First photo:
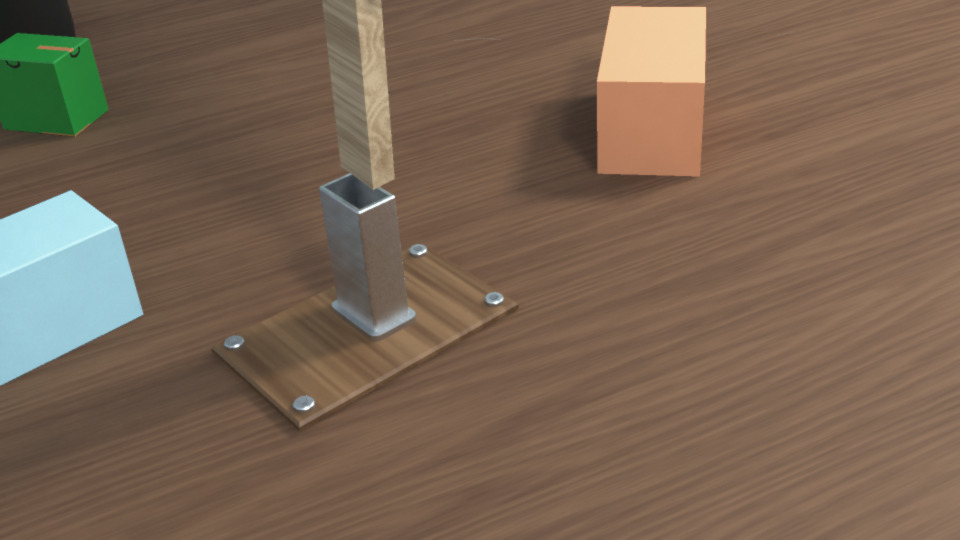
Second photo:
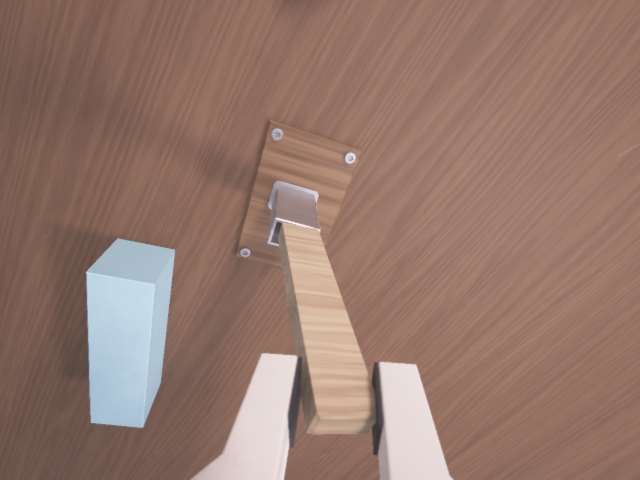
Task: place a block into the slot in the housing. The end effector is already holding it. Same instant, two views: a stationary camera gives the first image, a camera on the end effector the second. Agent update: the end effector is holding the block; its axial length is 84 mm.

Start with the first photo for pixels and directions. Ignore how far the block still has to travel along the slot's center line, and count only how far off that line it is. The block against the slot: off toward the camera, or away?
away
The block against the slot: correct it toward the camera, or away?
toward the camera
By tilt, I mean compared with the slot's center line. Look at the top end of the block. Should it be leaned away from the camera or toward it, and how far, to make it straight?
Away from the camera, 7 degrees
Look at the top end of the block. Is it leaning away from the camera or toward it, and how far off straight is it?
Toward the camera, 7 degrees
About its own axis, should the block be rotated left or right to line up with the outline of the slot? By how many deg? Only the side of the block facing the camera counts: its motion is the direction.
1° left
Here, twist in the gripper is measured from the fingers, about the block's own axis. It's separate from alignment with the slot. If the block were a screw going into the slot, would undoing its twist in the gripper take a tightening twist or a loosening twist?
It would take a loosening twist of 17 degrees.
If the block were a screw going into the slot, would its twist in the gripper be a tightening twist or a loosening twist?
It would be a tightening twist of 17 degrees.
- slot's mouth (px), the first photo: (356, 191)
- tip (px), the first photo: (367, 175)
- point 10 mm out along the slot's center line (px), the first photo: (351, 161)
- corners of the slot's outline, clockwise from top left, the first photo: (324, 186), (353, 173), (388, 195), (359, 209)
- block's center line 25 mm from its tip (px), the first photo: (361, 103)
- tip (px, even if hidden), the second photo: (297, 232)
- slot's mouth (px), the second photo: (293, 237)
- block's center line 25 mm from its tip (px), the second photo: (306, 267)
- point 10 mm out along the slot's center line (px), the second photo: (294, 248)
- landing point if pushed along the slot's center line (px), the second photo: (297, 228)
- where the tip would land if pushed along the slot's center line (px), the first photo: (369, 185)
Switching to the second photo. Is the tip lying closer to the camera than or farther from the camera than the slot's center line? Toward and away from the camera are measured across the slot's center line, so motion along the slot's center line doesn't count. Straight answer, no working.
closer
